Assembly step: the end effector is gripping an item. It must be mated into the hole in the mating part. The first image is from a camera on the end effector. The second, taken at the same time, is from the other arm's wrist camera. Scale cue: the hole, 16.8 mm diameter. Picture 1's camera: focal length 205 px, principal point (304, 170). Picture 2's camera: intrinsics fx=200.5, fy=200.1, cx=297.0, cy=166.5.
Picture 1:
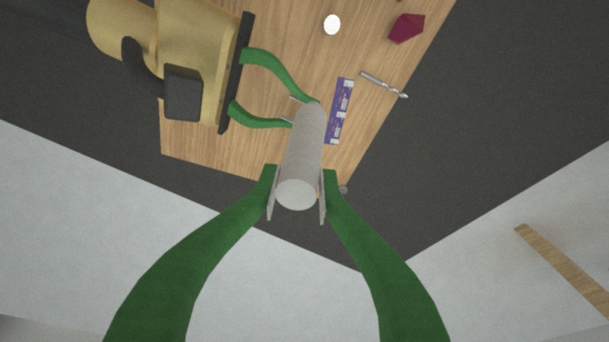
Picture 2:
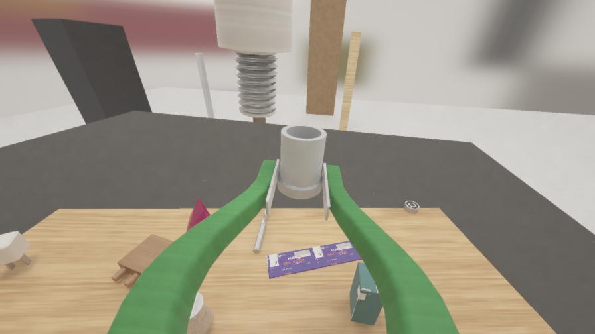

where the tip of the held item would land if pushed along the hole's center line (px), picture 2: (259, 132)
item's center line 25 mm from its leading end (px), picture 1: (310, 119)

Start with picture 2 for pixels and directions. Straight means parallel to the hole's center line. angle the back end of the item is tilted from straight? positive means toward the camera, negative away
+4°

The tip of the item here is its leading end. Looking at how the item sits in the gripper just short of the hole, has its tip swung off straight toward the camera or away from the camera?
Its tip has swung 4° away from the camera.
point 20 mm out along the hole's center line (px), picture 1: (308, 134)
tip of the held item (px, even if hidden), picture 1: (312, 109)
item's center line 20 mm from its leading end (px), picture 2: (256, 59)
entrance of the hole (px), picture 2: (303, 131)
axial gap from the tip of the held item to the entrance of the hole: 9.3 mm
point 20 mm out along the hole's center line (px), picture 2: (307, 86)

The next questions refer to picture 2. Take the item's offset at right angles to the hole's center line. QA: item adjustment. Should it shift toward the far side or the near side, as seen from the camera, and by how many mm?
Far side, 2.7 mm

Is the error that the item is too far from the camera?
No
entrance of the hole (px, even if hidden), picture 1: (308, 125)

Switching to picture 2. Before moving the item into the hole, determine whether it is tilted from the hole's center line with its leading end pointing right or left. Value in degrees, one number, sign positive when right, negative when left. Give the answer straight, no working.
-1
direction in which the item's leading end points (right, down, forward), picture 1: [0.10, -0.58, 0.81]
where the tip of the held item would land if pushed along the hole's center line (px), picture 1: (312, 105)
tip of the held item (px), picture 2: (258, 111)
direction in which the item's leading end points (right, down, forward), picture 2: [-0.08, 0.83, 0.56]
